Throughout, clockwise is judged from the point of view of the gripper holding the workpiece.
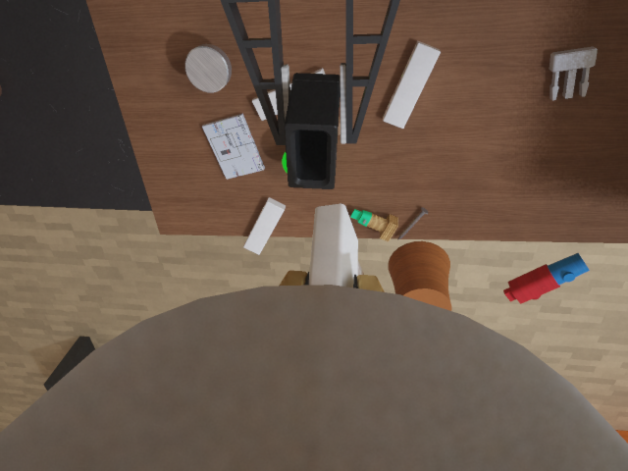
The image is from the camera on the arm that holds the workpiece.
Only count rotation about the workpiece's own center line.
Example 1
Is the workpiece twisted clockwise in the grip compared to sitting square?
No
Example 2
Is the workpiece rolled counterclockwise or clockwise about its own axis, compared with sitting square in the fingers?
Counterclockwise
